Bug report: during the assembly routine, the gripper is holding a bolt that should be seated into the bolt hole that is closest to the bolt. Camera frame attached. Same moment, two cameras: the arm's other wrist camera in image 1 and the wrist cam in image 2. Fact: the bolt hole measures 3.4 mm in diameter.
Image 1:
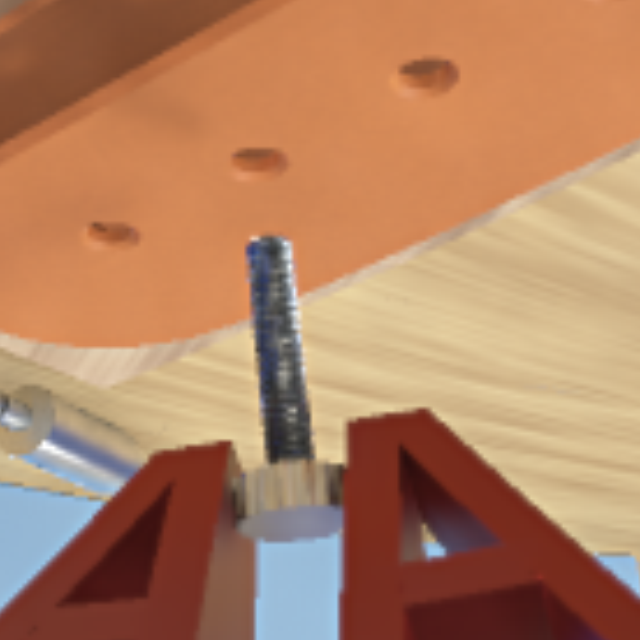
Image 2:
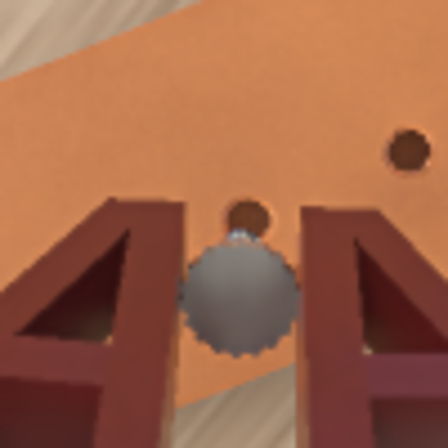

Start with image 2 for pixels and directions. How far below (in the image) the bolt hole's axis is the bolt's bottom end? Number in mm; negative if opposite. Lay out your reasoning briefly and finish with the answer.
Leading end at (242, 248), bolt hole at (248, 221)
Gap along the axis ≈ 6.8 mm
Pushed straight in, it lands at (242, 233)
Its miss has a component of 11.9 px toward the bottom of the picture
Scale that way ≈ 12.31 px/mm
Offset = 11.9 / 12.31 = 1.0 mm
Answer: 1.0

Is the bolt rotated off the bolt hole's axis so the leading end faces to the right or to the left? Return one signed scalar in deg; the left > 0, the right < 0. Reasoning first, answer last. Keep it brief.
Leading end at (242, 248)
10 mm back along its center line: (241, 273)
If it were straight, that would be at (241, 273)
The difference has a component of 0.0 px to the left
At about 15.3 px/mm, that's 0.0 / 15.3 = 0.0 mm
Its rear end leans asin(0.0 / 10) = 0° that way
Answer: 0
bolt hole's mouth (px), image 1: (256, 165)
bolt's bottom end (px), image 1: (268, 244)
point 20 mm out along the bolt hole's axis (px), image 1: (284, 442)
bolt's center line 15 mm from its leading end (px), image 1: (291, 463)
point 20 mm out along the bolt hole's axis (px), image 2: (248, 268)
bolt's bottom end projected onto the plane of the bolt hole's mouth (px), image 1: (259, 156)
